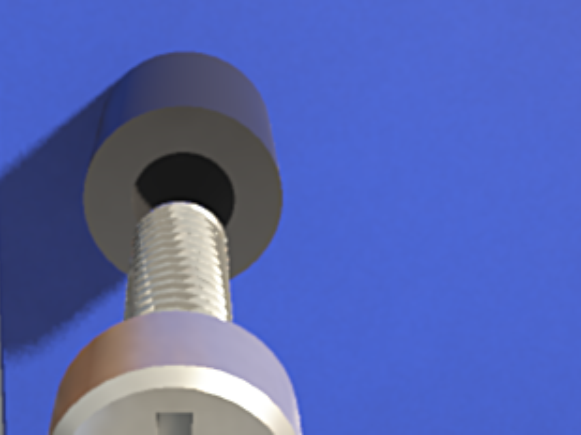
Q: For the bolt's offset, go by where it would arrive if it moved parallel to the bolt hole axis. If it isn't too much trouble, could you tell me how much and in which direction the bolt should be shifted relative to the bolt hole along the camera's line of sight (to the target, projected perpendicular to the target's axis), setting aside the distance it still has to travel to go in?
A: 2 mm away from the camera

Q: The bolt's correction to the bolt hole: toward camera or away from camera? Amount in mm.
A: Away from camera, 2 mm.

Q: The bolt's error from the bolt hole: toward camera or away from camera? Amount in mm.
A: Toward camera, 2 mm.
